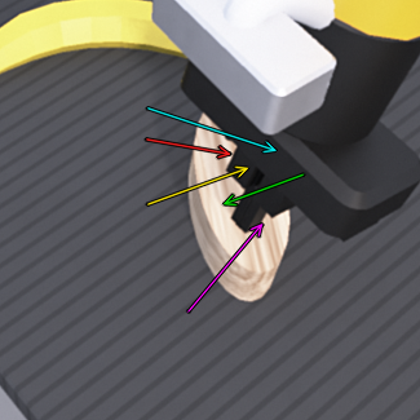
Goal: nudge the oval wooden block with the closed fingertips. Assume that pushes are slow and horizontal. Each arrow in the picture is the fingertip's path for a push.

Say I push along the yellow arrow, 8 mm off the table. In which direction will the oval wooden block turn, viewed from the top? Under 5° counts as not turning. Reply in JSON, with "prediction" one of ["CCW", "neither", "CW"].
{"prediction": "CW"}
